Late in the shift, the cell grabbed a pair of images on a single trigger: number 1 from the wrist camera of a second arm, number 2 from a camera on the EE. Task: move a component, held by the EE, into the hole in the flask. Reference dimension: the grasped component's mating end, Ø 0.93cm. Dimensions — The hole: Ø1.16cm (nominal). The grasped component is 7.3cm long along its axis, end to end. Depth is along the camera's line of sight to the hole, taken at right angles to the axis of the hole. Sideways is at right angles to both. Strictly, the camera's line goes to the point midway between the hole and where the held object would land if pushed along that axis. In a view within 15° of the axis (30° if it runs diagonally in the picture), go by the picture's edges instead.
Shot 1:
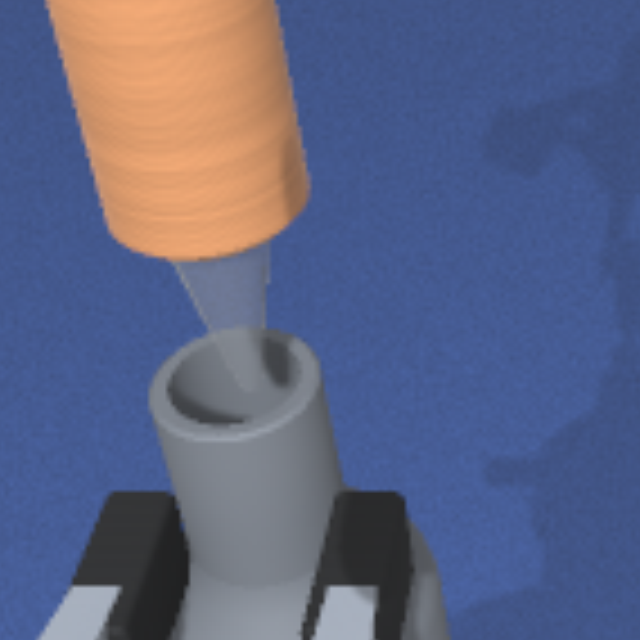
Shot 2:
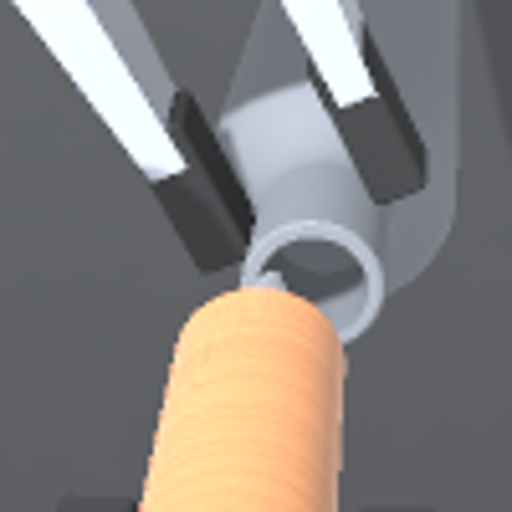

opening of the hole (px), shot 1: [234, 379]
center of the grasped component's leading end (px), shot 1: [251, 384]
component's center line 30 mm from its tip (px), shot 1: [181, 80]
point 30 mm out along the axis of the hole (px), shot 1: [164, 95]
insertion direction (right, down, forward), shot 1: [0.01, 0.77, 0.64]
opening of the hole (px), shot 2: [313, 288]
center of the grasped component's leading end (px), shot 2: [272, 278]
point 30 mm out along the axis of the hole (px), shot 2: [290, 414]
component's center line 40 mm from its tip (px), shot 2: [245, 474]
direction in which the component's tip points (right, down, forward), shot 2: [-0.16, -0.42, 0.89]
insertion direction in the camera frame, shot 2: [-0.13, -0.38, 0.91]
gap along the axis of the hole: 2.8 mm
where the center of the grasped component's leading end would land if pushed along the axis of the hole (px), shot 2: [274, 268]
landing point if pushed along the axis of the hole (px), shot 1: [256, 408]

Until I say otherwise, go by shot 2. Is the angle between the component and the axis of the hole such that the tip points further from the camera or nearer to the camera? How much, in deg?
nearer, 2 degrees

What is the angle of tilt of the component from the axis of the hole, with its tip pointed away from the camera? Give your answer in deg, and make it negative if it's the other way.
-2

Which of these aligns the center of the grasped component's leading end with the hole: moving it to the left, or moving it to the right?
right

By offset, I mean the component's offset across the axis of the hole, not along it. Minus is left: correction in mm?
4.3 mm

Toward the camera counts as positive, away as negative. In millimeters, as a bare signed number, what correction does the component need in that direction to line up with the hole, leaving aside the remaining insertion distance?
-1.4

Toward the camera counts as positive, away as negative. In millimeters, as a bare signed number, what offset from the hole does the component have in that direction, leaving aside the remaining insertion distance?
1.4

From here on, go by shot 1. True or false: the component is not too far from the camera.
True

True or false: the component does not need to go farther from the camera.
False
